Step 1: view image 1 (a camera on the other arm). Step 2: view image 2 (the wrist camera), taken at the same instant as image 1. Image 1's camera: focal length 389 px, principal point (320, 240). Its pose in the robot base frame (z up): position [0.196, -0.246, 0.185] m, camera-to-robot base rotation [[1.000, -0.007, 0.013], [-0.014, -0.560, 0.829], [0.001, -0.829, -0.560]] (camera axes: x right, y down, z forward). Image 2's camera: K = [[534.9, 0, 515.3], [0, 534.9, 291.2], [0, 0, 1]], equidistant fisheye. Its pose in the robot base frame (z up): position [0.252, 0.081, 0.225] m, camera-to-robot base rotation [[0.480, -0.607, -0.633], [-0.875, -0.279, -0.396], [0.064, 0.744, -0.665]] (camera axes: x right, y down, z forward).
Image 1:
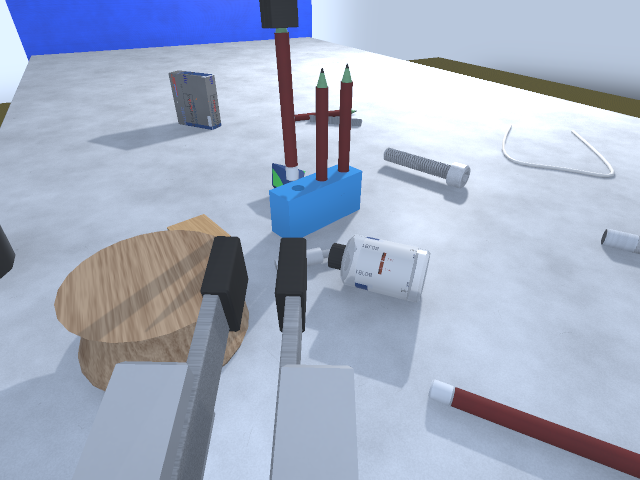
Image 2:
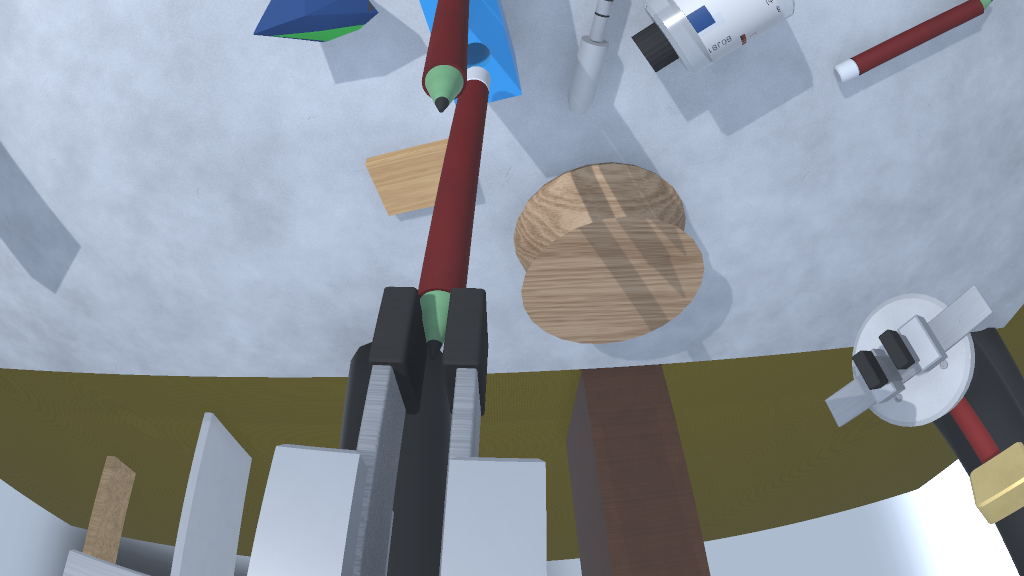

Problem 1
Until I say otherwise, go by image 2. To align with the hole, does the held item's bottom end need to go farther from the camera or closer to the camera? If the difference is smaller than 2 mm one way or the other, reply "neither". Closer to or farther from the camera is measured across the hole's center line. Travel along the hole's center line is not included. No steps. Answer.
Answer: closer
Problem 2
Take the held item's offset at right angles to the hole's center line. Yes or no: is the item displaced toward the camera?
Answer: No
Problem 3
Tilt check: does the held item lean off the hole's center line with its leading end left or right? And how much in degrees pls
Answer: right, 5°
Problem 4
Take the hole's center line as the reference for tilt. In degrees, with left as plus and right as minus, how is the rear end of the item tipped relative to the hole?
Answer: +5°
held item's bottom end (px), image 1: (292, 179)
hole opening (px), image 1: (298, 188)
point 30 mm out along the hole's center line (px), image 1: (296, 153)
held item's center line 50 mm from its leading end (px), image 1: (287, 116)
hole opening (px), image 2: (475, 56)
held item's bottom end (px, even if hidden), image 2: (476, 77)
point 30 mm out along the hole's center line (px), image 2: (475, 91)
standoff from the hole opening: 9.1 mm
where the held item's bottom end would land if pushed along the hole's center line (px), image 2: (476, 67)
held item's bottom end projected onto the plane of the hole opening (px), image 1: (293, 189)
